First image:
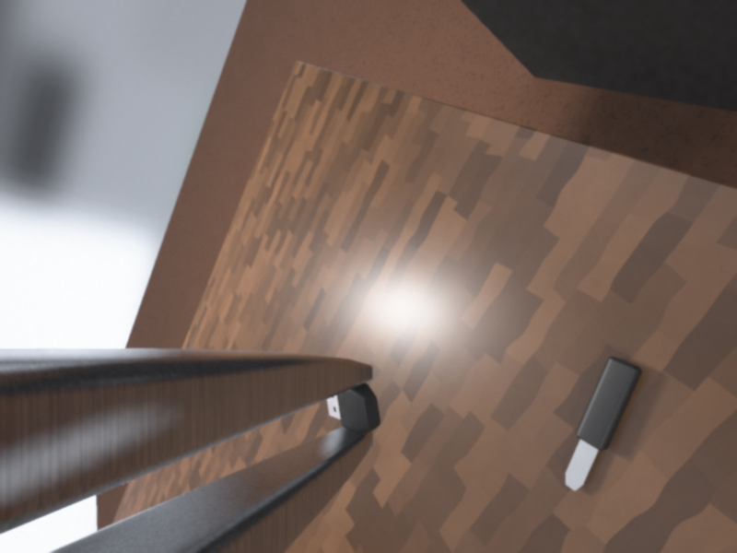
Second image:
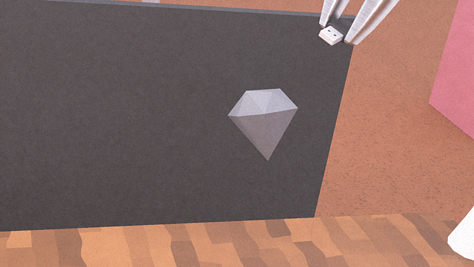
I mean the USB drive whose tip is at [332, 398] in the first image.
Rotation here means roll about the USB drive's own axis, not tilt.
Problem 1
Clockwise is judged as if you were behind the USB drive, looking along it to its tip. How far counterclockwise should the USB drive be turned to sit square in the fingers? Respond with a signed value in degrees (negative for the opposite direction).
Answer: -8
